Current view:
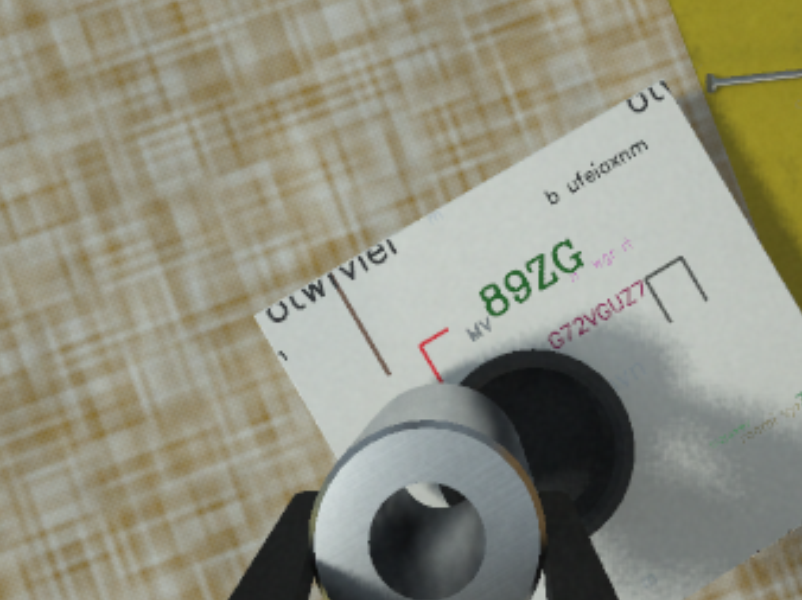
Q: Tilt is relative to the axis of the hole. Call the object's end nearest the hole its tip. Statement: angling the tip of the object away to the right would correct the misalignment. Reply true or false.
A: false
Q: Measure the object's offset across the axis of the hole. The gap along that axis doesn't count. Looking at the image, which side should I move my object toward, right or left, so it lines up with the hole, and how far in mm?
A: Right, 23 mm
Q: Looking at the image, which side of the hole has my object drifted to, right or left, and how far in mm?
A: Left, 23 mm
